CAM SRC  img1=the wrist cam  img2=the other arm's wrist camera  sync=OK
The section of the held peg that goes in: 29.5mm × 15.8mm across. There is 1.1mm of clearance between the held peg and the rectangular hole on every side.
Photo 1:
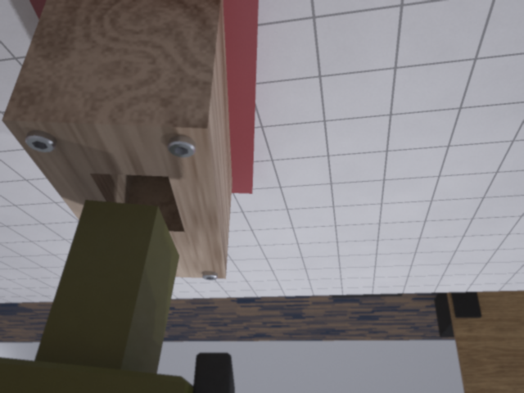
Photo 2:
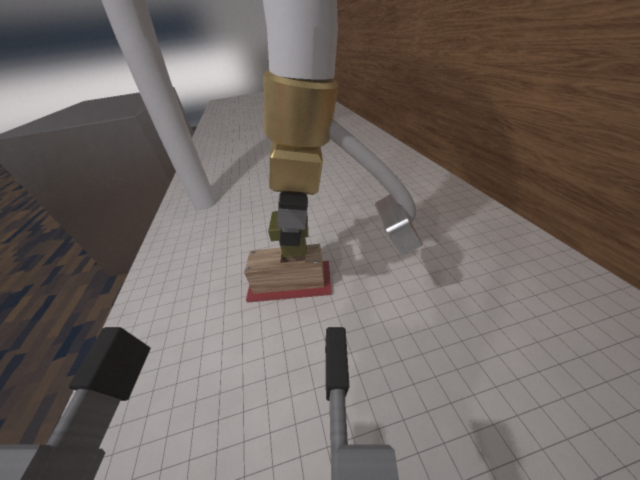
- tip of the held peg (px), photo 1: x=137, y=231
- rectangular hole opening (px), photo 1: x=143, y=206
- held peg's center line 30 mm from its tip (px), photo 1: x=106, y=361
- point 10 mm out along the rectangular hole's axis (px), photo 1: x=136, y=242
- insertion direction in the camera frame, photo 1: [0.03, -0.88, 0.47]
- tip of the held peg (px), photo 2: x=295, y=251
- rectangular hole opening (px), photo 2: x=293, y=256
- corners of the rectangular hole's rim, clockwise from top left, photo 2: x=281, y=253, x=305, y=250, x=305, y=260, x=280, y=262
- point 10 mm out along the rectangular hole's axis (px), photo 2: x=291, y=250
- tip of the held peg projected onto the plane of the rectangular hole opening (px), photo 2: x=296, y=256
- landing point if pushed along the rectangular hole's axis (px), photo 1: x=143, y=199
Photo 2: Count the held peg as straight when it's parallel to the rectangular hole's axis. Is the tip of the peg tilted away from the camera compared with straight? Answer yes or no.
no
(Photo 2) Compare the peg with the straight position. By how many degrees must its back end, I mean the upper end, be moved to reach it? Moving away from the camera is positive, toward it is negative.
-3.7°
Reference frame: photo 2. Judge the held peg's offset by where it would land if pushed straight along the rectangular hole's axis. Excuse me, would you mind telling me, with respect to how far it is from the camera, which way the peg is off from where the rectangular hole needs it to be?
Too near the camera
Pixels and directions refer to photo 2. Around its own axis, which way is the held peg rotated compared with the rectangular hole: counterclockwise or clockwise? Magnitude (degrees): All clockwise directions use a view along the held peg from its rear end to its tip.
counterclockwise, 1.5 degrees
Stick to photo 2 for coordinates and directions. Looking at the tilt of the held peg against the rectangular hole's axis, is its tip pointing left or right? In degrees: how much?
left, 1.0 degrees
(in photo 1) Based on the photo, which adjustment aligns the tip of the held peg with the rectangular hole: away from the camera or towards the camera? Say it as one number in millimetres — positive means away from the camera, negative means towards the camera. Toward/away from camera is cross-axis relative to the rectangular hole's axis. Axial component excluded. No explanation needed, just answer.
4.1
